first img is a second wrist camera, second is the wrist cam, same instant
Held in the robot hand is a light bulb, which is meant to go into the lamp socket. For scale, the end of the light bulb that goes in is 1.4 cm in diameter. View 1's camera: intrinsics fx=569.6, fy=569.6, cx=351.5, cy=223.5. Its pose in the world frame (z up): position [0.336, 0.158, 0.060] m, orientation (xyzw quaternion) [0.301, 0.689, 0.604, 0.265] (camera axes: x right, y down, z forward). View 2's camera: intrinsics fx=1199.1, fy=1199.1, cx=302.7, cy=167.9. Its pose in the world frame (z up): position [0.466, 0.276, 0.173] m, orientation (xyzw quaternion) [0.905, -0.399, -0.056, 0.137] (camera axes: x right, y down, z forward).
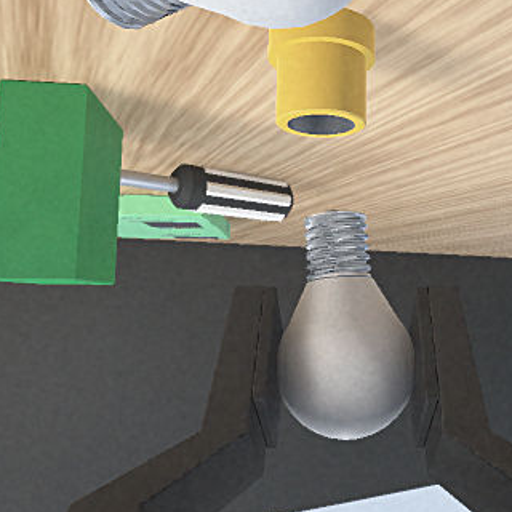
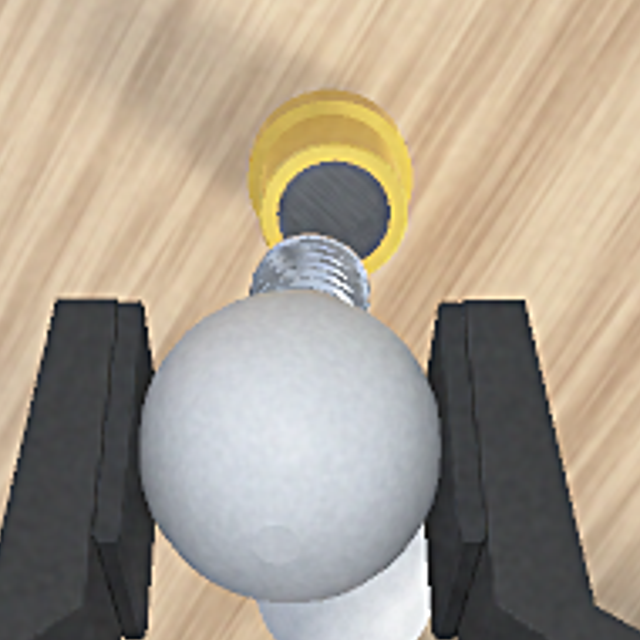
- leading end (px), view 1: (335, 217)
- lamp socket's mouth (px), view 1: (321, 125)
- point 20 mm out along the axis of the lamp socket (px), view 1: (320, 214)
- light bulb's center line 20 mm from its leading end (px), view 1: (342, 310)
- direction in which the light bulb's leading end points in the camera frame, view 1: [-0.08, -0.97, 0.23]
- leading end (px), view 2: (311, 284)
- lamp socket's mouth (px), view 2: (333, 215)
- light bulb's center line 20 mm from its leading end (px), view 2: (298, 378)
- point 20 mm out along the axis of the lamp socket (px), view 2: (339, 271)
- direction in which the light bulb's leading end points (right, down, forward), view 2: [0.07, -0.39, 0.92]
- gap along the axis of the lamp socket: 20.8 mm
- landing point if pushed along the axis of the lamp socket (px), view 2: (309, 224)
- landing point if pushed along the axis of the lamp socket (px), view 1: (335, 123)
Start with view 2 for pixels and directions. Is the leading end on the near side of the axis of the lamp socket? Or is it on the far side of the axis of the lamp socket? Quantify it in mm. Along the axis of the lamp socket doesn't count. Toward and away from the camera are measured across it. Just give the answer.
1.1 mm to the far side
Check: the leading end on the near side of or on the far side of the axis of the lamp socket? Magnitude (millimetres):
1.1 mm to the far side
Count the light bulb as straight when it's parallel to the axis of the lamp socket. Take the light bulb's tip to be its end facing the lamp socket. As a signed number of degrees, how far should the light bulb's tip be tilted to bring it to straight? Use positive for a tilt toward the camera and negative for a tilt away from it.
-6°
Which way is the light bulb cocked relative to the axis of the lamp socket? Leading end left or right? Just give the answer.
right
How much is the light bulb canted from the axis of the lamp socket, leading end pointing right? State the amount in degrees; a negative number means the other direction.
5
